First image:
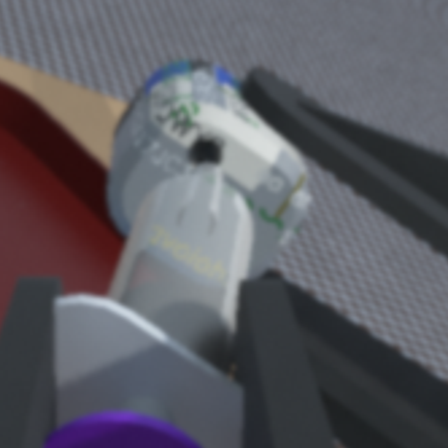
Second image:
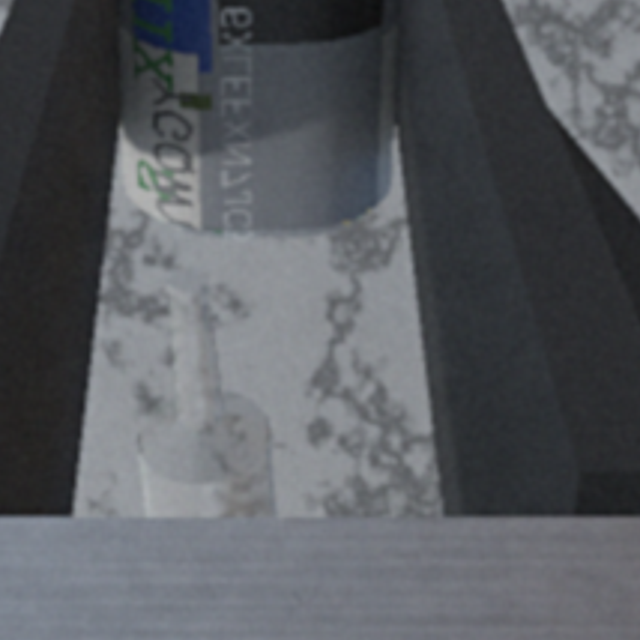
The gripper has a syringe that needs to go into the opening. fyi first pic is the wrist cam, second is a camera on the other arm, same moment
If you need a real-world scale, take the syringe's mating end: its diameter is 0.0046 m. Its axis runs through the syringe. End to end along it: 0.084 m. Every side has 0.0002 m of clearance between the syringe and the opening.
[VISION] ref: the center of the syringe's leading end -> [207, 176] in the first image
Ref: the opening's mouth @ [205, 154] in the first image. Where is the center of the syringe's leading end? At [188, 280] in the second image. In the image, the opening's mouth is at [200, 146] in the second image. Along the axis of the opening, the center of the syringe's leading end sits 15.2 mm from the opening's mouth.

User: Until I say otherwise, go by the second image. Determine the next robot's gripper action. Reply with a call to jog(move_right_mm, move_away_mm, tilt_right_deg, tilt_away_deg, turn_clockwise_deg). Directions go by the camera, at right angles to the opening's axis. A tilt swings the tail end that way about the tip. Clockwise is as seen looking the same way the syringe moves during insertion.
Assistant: jog(1.4, -1.2, -4, -5, 0)
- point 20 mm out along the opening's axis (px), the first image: [209, 202]
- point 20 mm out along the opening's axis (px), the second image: [203, 329]
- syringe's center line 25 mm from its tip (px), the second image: [207, 472]
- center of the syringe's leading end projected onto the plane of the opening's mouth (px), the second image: [185, 140]
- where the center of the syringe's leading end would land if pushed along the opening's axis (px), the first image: [204, 142]
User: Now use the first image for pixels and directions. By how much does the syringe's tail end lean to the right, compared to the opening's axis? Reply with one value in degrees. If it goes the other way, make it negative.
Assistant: -6
